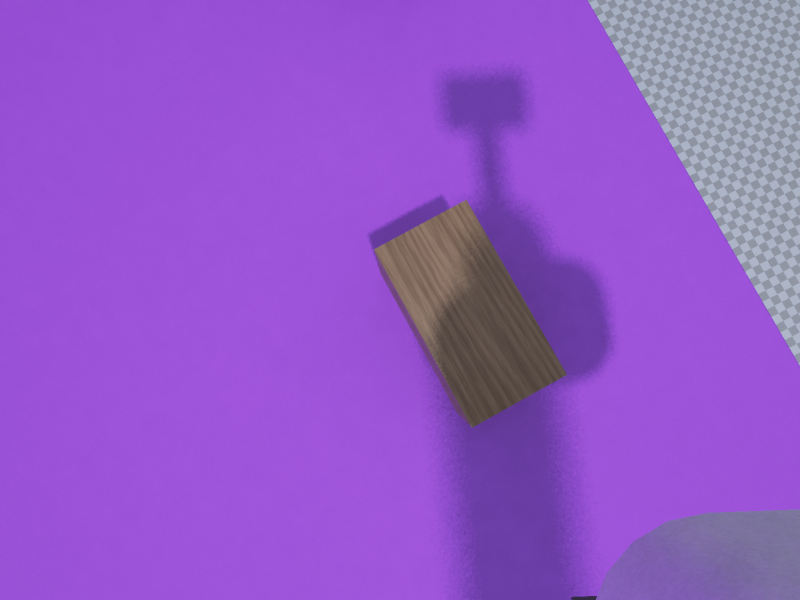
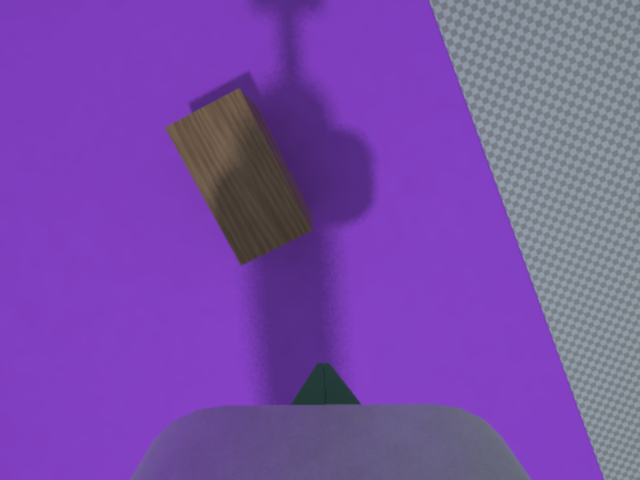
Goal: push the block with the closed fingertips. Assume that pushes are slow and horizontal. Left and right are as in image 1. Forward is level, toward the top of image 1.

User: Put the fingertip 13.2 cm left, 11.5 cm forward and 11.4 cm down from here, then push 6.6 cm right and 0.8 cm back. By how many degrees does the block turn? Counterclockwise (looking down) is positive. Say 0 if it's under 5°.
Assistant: -29
